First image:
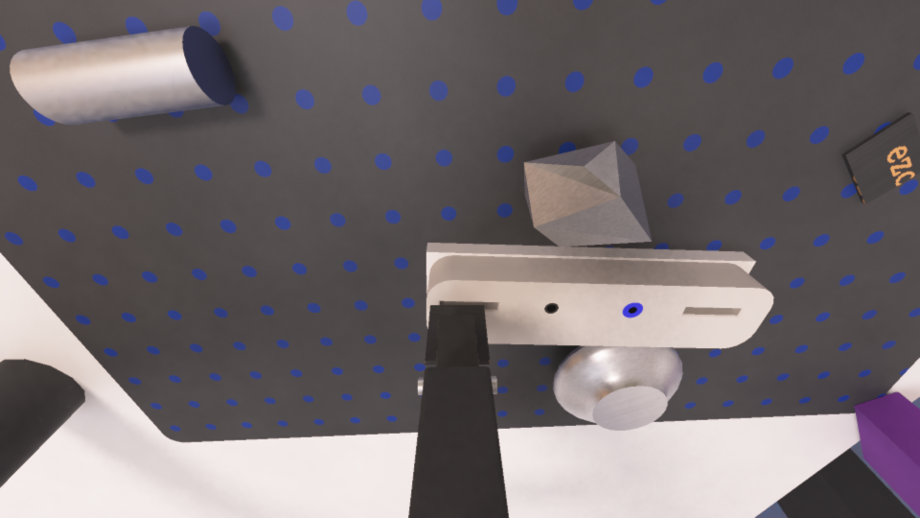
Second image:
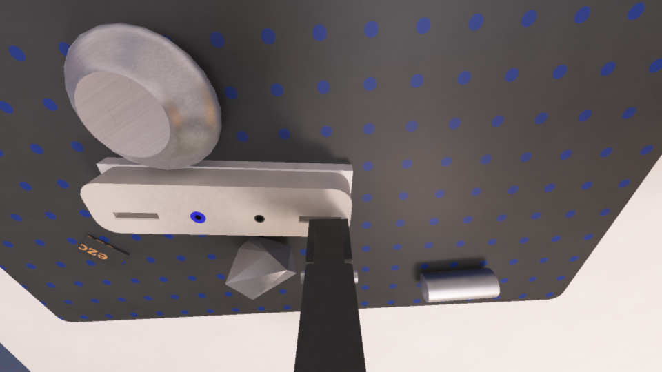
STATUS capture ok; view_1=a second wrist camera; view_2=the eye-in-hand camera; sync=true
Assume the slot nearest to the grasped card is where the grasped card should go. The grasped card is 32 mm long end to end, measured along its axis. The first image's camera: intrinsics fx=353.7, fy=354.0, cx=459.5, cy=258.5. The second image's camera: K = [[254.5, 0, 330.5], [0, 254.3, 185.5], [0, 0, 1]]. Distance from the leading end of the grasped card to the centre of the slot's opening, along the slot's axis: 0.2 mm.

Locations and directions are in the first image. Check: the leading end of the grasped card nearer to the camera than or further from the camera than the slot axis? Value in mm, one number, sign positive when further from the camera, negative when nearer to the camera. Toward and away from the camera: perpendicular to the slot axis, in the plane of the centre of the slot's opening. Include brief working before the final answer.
The first image: leading end at (457, 306), slot at (469, 306)
The second image: leading end at (328, 220), slot at (319, 220)
Let g be the gap along the axis, d the offset away from the first image's camera, and s the offset to the right in the first image
s ≈ -5.4 mm
In the first image it looks -0.2 mm out along the axis: 0.65 g + 0.76 d + 0.02 s = -0.2
In the second image it looks -0.1 mm out along the axis: 0.65 g - 0.76 d + 0.06 s = -0.1
Solving: g = 0.1 mm, d = -0.2 mm
So: -0.2
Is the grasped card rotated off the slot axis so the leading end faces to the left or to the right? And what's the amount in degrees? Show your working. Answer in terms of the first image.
Leading end at (457, 306)
10 mm back along its center line: (457, 322)
If it were straight, that would be at (457, 322)
The difference has a component of 0.0 px to the left
At about 2.37 px/mm, that's 0.0 / 2.37 = 0.0 mm
Its back end leans asin(0.0 / 10) = 0° that way
So: 0°
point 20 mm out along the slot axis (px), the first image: (470, 339)
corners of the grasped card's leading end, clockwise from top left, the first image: (430, 304), (484, 304), (483, 308), (430, 308)
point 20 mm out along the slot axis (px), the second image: (319, 243)
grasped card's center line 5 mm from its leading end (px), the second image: (328, 225)
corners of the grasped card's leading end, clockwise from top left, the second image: (309, 219), (347, 218), (347, 221), (309, 221)
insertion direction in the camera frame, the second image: [-0.02, -0.54, 0.84]
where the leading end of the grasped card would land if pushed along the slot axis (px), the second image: (328, 219)
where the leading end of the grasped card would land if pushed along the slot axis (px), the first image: (457, 306)
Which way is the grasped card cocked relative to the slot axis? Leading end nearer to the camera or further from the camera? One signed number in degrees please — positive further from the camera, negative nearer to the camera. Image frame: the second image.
0
